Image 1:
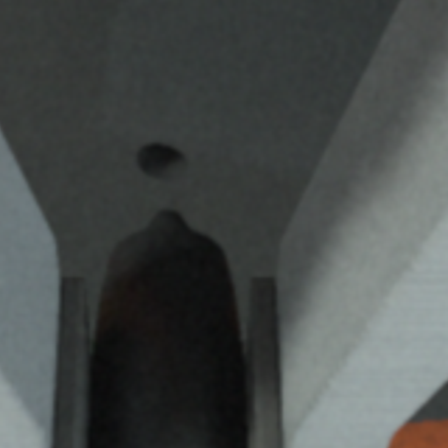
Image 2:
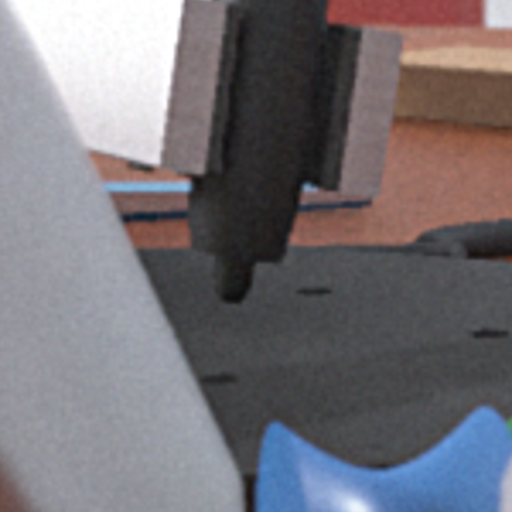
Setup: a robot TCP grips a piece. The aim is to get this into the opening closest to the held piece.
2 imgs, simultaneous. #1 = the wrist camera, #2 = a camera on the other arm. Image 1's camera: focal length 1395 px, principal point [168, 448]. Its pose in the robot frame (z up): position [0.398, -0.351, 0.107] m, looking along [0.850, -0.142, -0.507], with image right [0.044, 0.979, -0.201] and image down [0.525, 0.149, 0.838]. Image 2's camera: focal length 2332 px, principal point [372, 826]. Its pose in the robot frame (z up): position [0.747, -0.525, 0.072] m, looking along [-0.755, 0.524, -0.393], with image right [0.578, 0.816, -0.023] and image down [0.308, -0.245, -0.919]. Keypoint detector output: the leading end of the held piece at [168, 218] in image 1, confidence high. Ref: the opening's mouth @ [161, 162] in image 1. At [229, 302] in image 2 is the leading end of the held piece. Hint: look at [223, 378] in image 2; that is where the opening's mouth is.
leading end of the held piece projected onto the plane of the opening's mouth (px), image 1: [185, 153]
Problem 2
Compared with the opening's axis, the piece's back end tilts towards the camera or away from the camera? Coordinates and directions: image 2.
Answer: away
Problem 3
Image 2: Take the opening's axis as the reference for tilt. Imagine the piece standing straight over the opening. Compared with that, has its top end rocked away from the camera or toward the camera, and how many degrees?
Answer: Away from the camera, 5 degrees.
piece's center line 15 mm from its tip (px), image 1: [168, 344]
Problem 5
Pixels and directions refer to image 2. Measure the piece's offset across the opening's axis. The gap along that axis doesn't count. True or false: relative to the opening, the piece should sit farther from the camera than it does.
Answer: False
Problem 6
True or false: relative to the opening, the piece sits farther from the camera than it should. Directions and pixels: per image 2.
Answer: True
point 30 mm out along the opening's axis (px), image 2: [211, 125]
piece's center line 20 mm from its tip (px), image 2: [252, 134]
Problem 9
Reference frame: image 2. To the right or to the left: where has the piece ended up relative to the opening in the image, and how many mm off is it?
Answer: To the right, 1.2 mm
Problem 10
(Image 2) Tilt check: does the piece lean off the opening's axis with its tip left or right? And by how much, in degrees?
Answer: 11 deg left
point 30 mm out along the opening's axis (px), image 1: [95, 402]
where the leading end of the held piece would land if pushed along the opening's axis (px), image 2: [233, 373]
